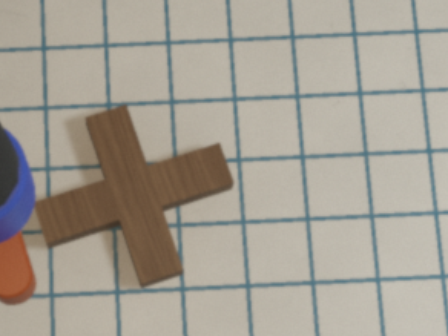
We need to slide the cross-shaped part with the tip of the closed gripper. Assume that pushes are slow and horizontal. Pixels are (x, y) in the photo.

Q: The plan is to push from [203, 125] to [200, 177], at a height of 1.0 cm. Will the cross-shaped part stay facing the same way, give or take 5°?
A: No
